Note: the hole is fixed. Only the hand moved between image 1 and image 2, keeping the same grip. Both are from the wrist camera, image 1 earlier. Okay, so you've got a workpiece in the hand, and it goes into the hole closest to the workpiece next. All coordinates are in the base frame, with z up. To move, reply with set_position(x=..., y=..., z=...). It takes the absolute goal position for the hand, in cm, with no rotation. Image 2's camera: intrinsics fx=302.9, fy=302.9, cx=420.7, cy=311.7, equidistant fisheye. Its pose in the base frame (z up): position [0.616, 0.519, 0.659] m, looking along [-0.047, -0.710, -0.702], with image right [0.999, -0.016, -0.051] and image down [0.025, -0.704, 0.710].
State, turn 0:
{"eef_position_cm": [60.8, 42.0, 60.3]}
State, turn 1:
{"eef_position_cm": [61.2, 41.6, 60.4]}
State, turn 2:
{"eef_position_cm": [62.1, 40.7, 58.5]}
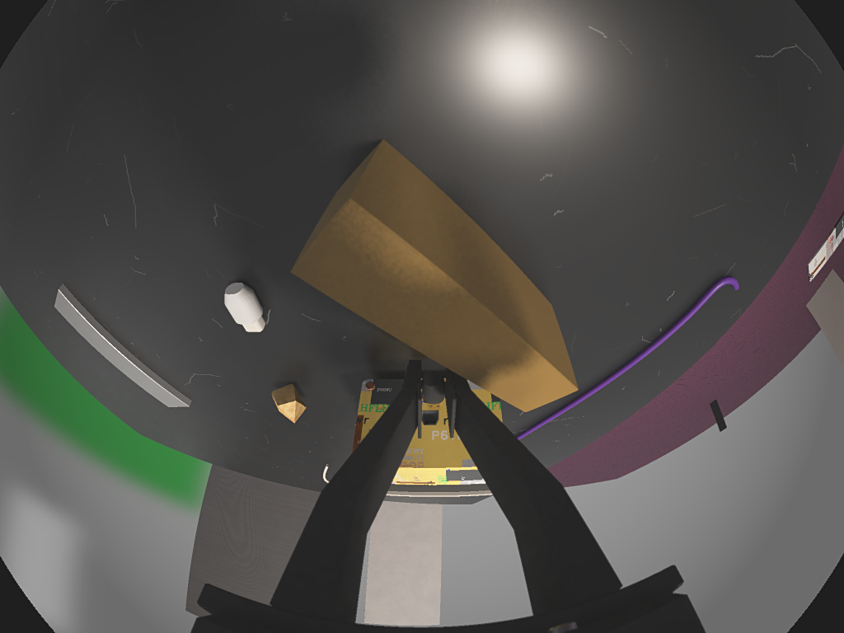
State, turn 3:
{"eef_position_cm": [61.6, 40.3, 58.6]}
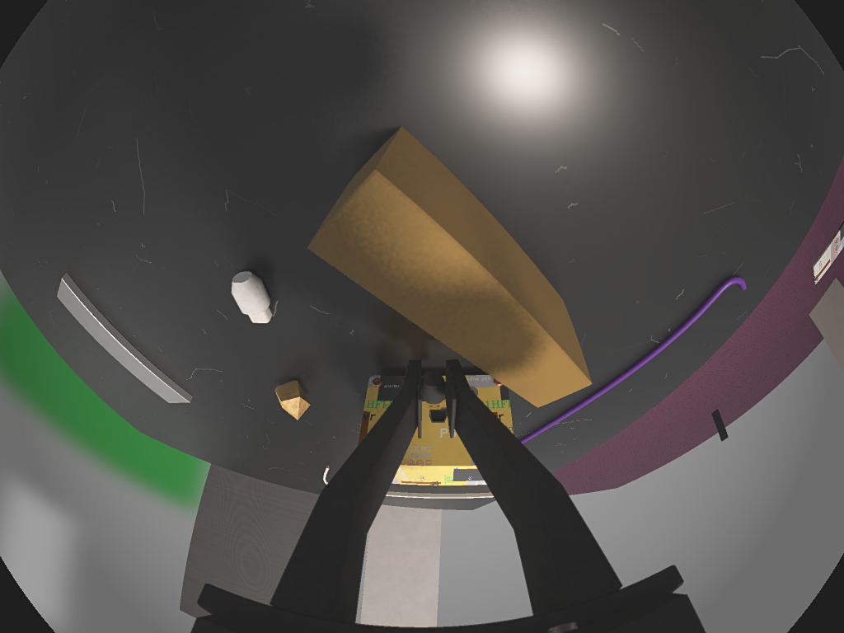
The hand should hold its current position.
set_position(x=61.6, y=40.3, z=58.6)
